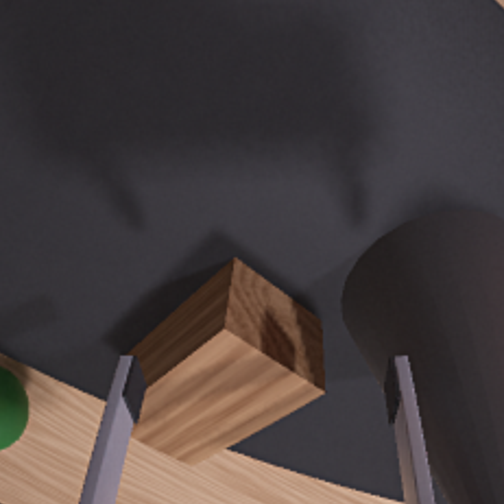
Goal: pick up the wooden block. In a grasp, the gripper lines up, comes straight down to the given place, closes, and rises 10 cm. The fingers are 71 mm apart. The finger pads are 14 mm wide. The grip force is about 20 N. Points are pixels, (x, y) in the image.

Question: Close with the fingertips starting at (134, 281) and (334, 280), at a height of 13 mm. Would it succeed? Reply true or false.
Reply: false
